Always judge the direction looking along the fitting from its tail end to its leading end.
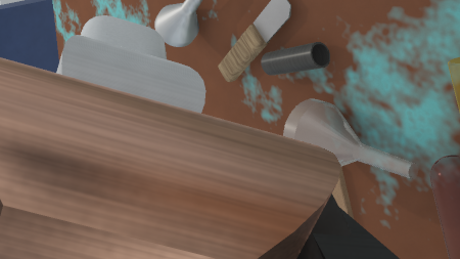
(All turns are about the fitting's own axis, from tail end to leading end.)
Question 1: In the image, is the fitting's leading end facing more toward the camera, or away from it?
Away

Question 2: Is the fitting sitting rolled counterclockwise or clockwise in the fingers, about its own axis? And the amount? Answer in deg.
Clockwise, 12.0°

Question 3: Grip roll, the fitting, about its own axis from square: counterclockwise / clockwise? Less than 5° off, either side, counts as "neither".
Clockwise
